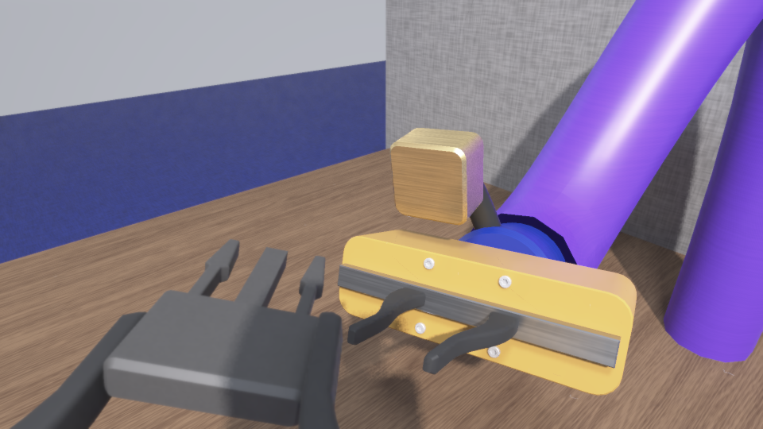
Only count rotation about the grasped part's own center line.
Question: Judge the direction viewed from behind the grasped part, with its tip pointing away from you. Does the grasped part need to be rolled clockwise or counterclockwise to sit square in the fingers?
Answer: Counterclockwise
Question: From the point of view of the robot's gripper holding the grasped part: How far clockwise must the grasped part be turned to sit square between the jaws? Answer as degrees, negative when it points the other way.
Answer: -12
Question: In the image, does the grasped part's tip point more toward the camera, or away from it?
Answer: Away
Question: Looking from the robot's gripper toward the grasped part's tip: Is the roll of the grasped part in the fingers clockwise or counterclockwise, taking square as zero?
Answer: Clockwise
